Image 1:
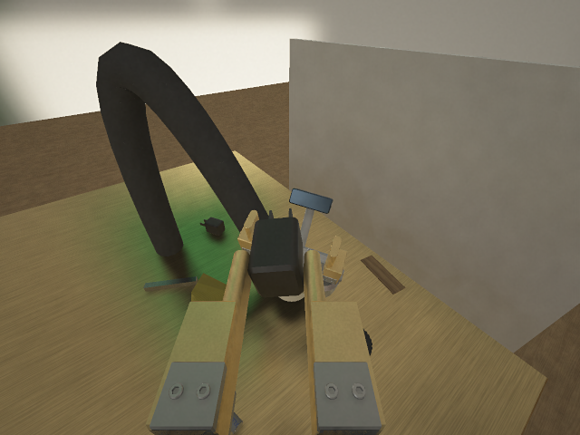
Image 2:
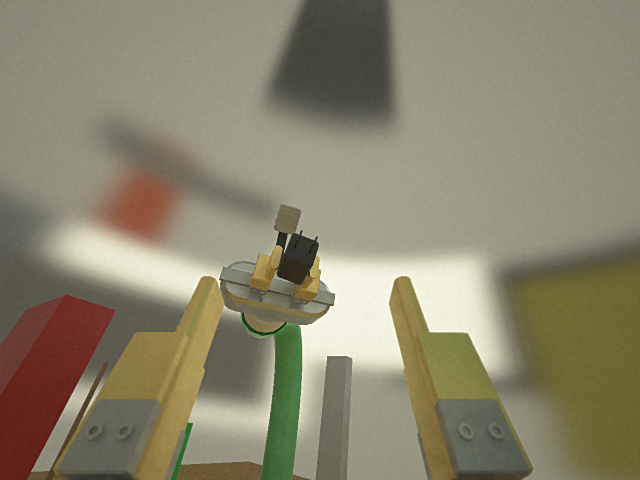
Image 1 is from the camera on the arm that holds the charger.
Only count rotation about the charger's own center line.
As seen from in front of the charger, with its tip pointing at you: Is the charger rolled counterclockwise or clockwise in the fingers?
clockwise
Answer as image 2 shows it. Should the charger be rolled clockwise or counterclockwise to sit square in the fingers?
counterclockwise
